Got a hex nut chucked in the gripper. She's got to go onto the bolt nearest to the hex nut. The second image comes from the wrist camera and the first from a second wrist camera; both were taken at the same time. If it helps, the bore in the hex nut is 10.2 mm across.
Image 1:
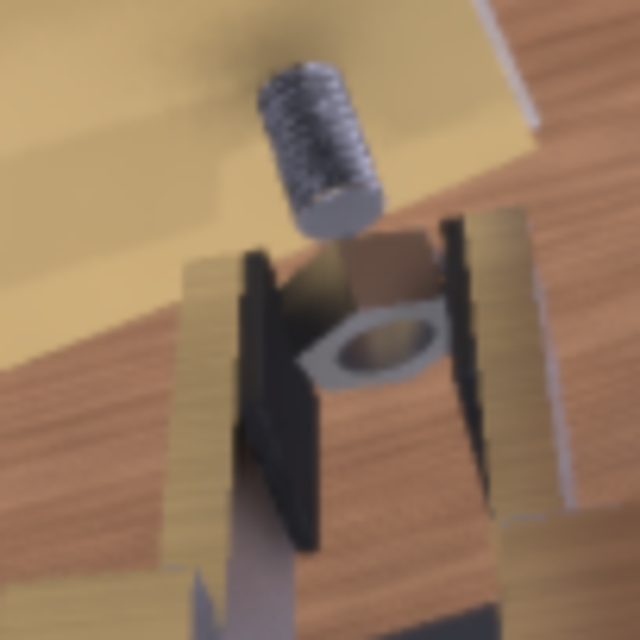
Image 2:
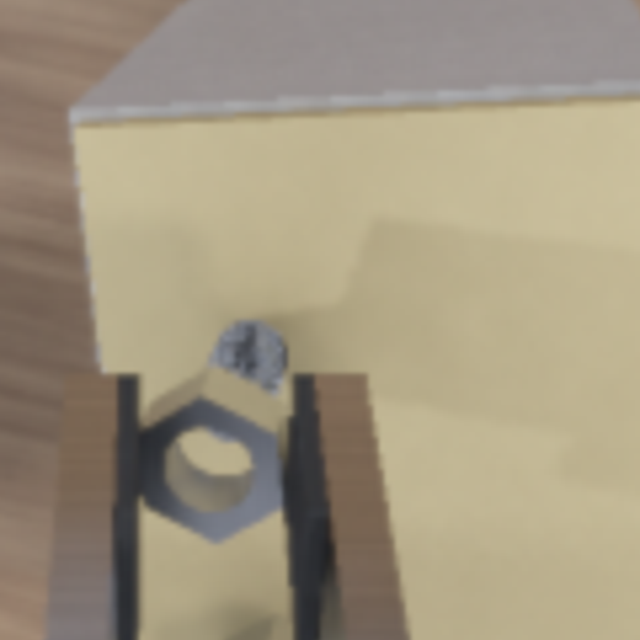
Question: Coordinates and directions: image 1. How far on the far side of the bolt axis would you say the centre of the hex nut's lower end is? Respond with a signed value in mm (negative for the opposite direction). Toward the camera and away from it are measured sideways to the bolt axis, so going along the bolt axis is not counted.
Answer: 0.0

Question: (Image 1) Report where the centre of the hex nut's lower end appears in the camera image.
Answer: [362, 274]

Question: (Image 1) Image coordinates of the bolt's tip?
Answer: [341, 216]

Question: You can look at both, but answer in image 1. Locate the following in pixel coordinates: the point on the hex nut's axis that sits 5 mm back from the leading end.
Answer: [376, 316]

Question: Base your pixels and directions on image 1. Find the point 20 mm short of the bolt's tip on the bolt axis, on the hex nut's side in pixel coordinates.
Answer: [399, 384]

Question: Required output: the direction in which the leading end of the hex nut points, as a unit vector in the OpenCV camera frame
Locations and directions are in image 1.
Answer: [-0.26, -0.72, 0.64]

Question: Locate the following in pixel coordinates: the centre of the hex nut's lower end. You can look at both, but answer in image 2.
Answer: [221, 436]

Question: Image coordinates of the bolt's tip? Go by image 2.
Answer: [231, 408]

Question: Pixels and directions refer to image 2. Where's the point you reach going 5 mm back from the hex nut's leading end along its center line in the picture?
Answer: [214, 456]

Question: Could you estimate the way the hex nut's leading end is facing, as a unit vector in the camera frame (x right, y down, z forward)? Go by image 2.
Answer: [0.20, -0.26, 0.94]

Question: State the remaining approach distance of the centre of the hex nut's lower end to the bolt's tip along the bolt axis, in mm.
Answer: 7.2 mm

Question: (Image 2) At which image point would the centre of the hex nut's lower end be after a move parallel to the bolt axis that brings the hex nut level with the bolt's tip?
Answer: [231, 408]

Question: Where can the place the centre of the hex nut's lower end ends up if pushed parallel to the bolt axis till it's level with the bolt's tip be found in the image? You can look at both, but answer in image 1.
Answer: [342, 216]

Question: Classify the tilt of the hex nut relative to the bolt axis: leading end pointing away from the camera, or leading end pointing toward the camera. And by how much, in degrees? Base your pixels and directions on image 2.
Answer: 0°
